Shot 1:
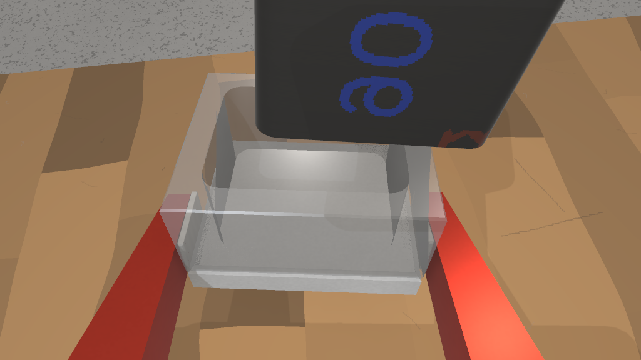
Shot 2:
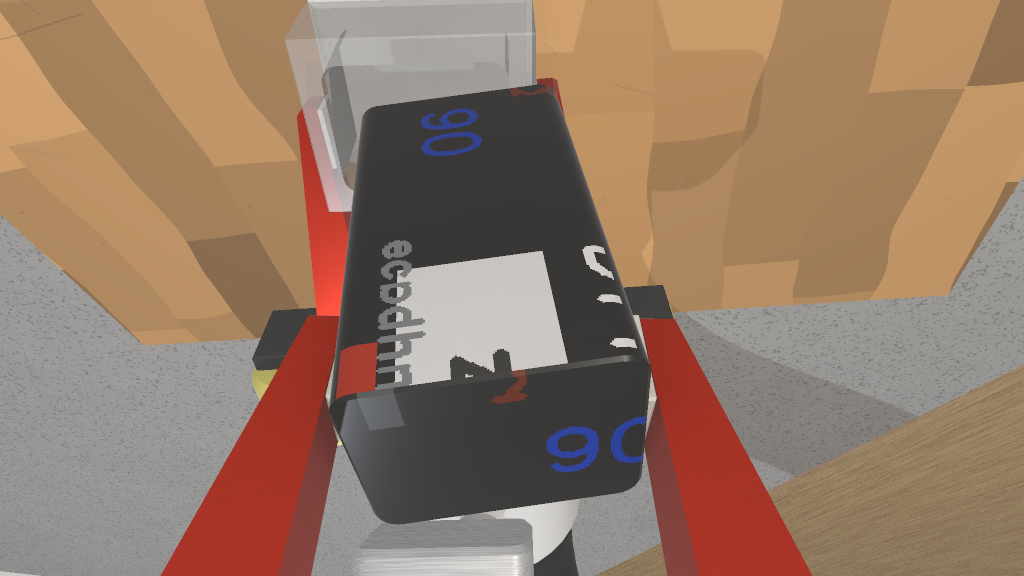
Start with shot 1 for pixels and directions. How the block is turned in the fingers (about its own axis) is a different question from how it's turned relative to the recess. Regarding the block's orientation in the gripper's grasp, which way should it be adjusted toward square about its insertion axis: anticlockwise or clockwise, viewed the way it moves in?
Clockwise
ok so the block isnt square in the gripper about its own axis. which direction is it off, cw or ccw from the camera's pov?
ccw
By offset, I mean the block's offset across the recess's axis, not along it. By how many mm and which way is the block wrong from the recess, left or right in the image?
10.7 mm right
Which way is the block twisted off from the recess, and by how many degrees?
Counterclockwise, 4°
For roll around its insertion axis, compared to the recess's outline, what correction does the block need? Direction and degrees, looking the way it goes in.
Clockwise 4°
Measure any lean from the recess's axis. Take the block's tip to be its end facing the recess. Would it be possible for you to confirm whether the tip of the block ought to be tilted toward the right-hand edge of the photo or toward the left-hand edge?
It ought to be tilted toward the right-hand edge.
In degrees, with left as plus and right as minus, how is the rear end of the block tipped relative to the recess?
-6°
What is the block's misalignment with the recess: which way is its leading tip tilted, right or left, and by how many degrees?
Left, 6 degrees
